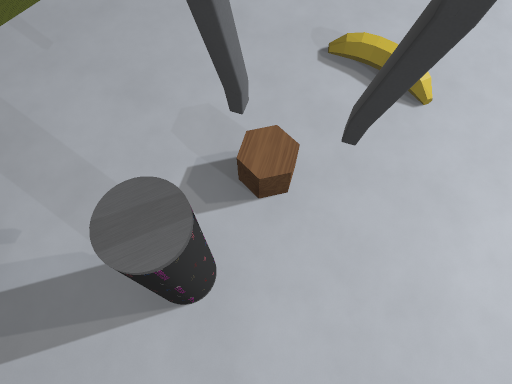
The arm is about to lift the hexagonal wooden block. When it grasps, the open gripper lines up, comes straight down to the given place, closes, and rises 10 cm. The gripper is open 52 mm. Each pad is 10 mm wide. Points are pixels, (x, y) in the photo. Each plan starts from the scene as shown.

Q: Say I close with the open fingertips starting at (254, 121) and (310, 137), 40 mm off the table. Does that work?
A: No

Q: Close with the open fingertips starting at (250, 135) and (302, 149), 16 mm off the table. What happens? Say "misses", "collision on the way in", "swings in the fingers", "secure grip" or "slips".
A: slips
